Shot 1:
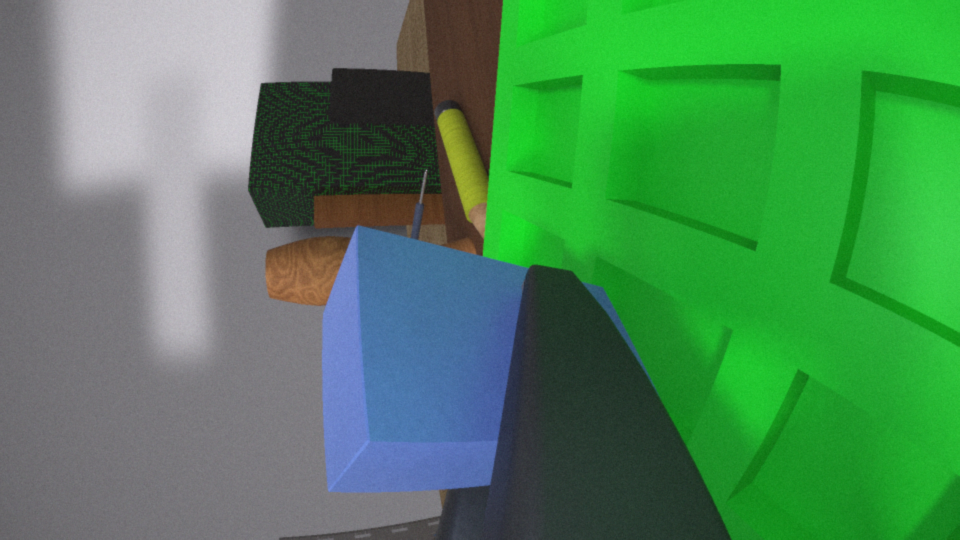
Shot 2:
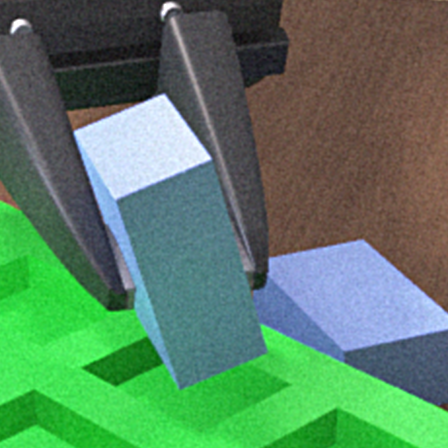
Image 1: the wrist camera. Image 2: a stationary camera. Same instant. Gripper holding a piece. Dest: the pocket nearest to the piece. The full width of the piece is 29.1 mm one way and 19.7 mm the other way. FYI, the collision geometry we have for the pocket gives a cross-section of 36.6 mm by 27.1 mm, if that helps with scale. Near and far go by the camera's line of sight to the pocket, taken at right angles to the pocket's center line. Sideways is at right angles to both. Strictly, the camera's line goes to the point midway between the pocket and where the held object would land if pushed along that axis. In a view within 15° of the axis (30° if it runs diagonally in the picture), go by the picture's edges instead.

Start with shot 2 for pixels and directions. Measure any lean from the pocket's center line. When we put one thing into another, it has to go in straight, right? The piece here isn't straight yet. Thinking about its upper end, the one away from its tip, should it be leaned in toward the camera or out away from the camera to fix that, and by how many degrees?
Out away from the camera, 9.2 degrees.
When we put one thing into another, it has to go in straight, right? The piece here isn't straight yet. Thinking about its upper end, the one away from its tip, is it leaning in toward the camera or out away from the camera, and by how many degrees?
In toward the camera, 9.2 degrees.
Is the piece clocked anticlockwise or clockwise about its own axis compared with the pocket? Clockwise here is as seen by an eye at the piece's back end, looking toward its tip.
clockwise
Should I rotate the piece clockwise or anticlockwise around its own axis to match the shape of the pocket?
anticlockwise
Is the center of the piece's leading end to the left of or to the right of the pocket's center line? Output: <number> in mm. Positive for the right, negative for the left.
3
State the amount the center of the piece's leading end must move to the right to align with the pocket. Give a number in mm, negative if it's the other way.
-3
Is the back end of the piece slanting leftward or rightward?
It slants leftward.
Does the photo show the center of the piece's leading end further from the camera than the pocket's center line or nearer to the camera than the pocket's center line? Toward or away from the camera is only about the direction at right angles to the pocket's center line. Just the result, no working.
further
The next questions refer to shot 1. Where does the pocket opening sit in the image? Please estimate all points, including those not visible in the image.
[638, 351]
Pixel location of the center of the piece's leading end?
[599, 378]
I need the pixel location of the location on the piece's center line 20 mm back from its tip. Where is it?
[516, 375]
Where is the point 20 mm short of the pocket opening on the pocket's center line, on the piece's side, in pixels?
[552, 370]
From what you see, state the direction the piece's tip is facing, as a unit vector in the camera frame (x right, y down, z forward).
[0.84, 0.20, 0.50]
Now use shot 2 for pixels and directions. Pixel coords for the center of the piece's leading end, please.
[201, 335]
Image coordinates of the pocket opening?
[184, 376]
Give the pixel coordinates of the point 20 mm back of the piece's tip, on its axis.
[177, 259]
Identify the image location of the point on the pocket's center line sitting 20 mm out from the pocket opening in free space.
[184, 291]
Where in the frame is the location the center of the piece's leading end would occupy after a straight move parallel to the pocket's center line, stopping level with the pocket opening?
[201, 369]
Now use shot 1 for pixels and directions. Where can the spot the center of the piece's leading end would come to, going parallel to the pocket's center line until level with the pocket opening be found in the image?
[631, 370]
